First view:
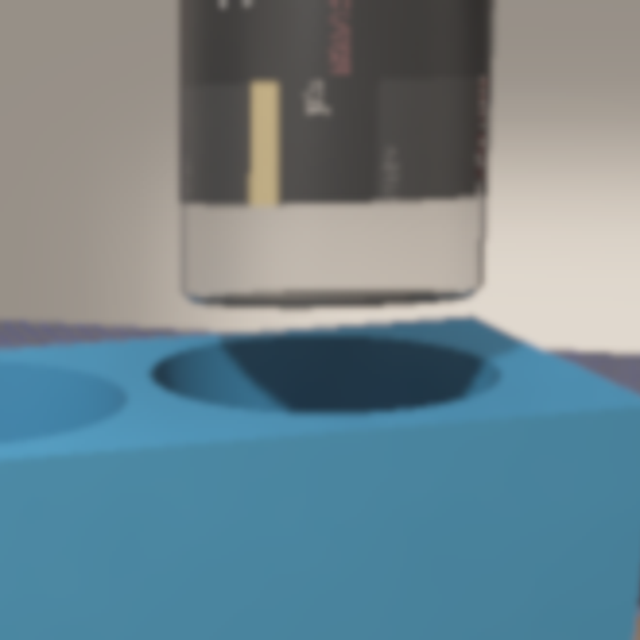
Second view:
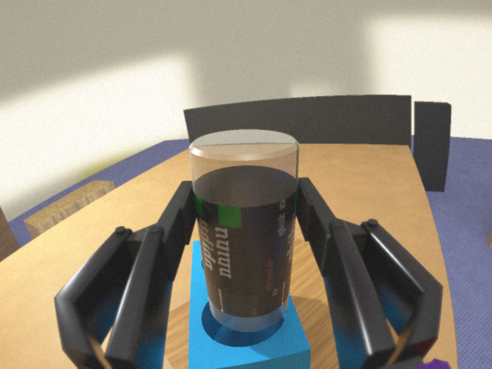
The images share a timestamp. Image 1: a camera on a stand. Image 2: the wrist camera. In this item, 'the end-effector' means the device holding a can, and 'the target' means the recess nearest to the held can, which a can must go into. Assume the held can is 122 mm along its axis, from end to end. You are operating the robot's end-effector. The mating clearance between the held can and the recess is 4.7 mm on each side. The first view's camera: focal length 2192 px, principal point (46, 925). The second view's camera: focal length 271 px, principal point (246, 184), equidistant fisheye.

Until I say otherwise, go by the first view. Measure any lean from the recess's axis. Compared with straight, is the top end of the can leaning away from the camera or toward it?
Away
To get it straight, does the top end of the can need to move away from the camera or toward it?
Toward
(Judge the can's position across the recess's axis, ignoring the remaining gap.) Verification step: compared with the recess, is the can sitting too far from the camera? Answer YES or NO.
YES
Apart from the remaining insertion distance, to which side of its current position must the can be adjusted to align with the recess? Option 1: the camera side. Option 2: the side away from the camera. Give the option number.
1
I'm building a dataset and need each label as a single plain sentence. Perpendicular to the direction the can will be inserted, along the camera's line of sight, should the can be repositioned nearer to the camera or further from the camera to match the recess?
It should be repositioned nearer to the camera.
